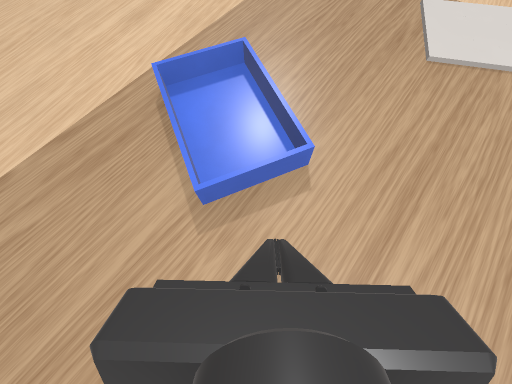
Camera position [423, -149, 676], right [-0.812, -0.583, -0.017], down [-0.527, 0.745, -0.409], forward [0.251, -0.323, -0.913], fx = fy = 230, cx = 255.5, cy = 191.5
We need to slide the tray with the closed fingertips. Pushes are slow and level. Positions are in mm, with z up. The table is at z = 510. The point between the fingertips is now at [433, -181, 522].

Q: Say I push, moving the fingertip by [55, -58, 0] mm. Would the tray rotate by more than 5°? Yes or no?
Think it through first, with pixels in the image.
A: The push goes from [276, 242] to [259, 144].
In the image, it goes mostly up.
The center of mass is at [227, 115].
The push's line passes right of the center of mass.
Pushing up, right of the center of mass, turns it counterclockwise.
Answer: Yes

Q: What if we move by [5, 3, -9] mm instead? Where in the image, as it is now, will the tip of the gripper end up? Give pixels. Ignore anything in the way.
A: [267, 244]

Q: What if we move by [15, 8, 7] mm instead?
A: [250, 237]
